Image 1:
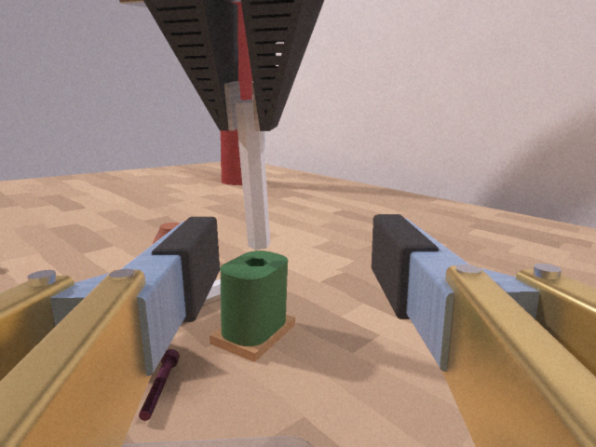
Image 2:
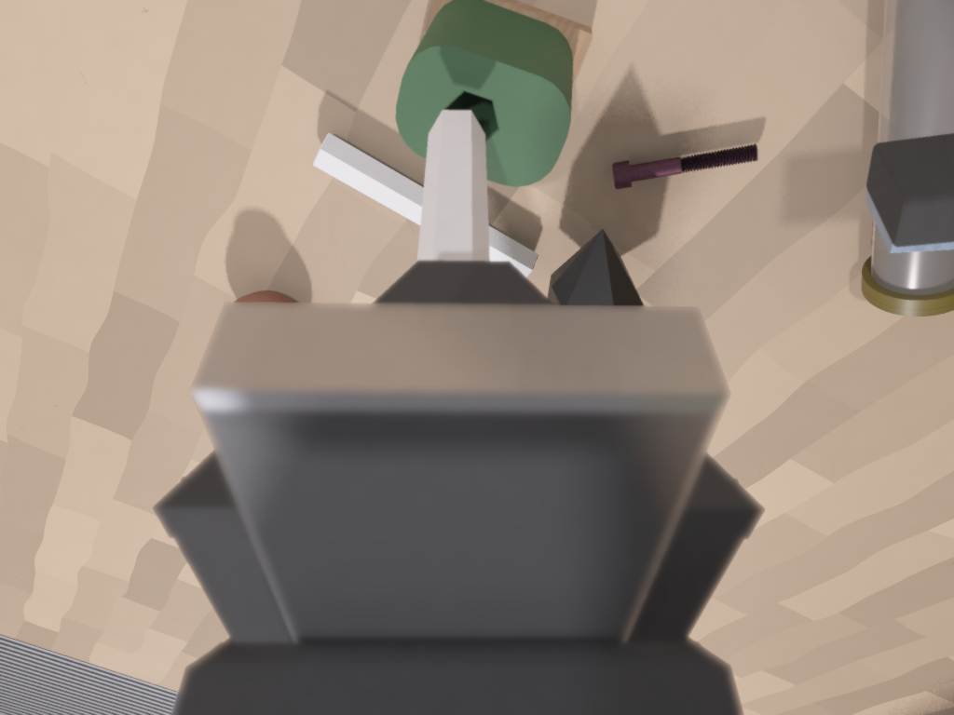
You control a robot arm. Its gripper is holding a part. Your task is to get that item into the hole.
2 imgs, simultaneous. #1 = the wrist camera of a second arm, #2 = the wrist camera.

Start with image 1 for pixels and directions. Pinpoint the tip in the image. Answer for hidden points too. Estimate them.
[259, 245]

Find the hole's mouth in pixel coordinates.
[256, 261]

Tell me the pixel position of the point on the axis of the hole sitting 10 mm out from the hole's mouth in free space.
[257, 244]

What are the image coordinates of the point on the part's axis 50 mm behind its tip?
[252, 153]

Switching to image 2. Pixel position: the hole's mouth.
[471, 119]

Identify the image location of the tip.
[456, 133]

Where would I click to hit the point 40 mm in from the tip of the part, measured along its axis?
[454, 240]

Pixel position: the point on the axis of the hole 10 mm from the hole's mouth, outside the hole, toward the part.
[465, 138]

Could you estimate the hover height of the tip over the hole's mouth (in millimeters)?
9.0 mm

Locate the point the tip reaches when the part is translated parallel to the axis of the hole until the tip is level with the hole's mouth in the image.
[462, 116]

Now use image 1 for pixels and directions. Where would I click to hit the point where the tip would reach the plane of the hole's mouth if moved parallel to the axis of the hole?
[259, 260]

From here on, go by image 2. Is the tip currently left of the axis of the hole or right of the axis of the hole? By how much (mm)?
left, 2.1 mm

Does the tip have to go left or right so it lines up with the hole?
right

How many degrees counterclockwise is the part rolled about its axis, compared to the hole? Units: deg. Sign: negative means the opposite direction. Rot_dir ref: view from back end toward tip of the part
15

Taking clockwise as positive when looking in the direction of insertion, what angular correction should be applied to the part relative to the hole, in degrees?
15°

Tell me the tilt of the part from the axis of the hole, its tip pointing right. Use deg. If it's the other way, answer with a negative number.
-8

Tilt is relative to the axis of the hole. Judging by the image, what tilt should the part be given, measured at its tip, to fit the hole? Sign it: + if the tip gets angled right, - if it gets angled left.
8°
